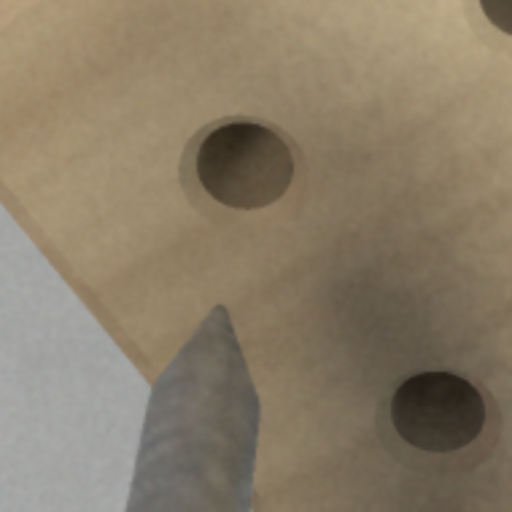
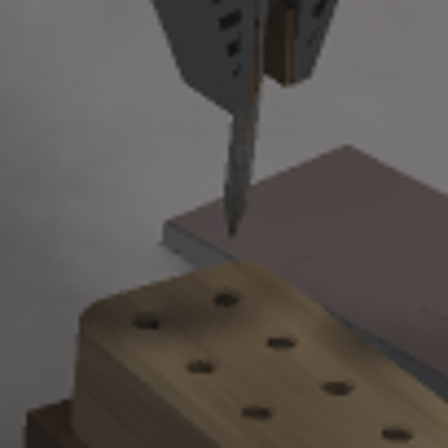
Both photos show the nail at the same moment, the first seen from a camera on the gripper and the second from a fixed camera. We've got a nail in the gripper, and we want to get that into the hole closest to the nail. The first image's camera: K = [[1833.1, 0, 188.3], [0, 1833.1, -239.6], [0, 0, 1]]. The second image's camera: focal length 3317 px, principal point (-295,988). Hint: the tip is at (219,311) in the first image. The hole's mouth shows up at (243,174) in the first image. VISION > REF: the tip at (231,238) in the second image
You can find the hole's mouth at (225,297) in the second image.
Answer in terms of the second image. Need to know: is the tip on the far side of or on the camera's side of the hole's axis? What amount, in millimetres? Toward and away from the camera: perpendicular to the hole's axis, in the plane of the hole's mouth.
0.1 mm to the far side

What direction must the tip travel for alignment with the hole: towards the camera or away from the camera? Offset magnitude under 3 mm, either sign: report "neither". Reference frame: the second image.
neither

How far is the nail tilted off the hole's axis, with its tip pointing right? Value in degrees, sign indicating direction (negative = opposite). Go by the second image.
0
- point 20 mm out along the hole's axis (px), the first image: (202,437)
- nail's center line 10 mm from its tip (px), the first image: (195,464)
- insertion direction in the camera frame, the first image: [0.11, -0.28, 0.95]
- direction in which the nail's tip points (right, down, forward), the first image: [0.11, -0.28, 0.95]
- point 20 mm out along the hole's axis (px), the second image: (237,194)
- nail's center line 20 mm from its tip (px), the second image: (243,132)
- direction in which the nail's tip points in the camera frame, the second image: [0.01, 0.74, 0.67]
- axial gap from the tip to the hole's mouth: 11.5 mm
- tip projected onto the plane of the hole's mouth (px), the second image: (225,296)
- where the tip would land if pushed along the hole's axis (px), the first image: (241,175)
